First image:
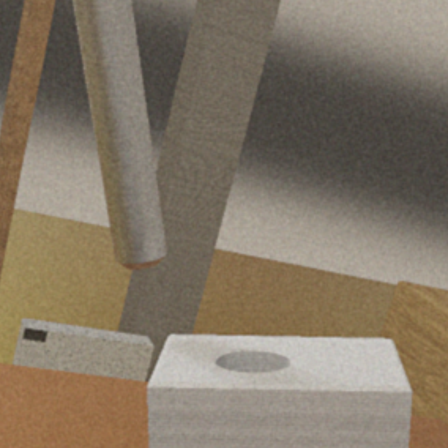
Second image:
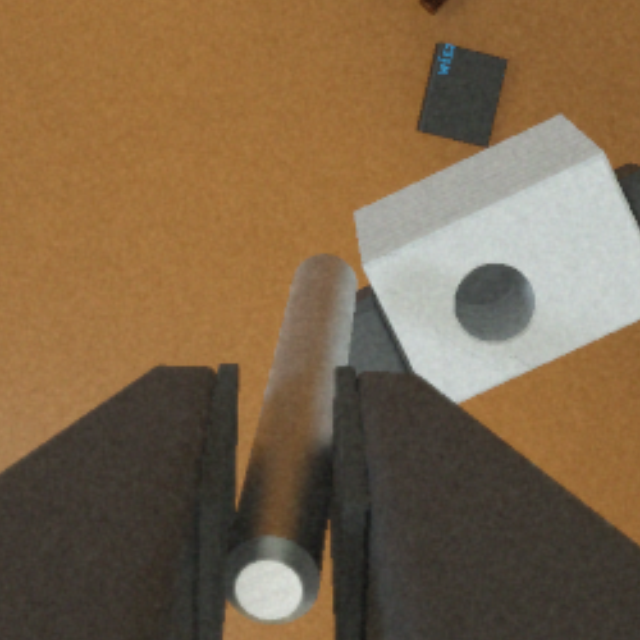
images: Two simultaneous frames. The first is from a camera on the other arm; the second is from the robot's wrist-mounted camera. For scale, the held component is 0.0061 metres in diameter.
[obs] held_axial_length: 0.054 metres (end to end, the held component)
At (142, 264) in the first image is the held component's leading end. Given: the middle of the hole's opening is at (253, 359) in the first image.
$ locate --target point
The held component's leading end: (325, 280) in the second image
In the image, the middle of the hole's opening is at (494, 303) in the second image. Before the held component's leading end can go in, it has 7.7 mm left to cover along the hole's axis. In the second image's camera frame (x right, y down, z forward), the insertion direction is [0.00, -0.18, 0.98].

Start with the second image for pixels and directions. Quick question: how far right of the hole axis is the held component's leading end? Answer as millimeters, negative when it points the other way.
-15.4
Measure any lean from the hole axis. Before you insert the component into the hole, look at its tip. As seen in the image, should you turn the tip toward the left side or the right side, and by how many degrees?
The left side, 5.8 degrees
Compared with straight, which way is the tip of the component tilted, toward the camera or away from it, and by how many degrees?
Toward the camera, 3.9°
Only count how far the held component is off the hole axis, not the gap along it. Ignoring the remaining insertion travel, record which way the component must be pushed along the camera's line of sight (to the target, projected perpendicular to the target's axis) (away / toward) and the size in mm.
Away, 8.9 mm
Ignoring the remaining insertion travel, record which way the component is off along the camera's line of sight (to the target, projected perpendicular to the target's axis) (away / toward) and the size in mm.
Toward, 8.9 mm
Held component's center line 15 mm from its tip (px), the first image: (122, 135)
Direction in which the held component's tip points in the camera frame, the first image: [0.09, 0.93, 0.36]
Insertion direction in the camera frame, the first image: [-0.02, 0.95, 0.31]
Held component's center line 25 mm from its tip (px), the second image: (305, 389)
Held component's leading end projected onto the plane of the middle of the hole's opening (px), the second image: (324, 260)
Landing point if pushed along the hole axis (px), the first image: (144, 327)
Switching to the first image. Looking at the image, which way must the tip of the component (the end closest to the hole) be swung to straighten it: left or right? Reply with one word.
left
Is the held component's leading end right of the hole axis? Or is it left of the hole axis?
Left
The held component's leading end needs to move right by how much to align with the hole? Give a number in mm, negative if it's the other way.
12.4
